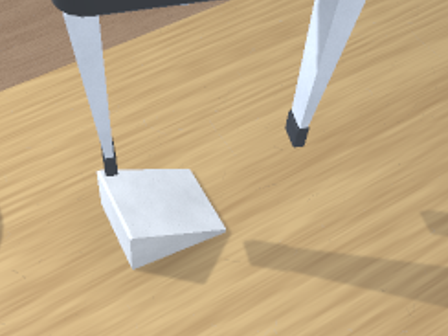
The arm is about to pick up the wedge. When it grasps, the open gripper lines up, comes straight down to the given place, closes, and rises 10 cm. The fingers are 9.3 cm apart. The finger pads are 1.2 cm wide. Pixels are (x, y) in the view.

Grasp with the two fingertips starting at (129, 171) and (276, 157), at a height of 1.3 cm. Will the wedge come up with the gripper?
No
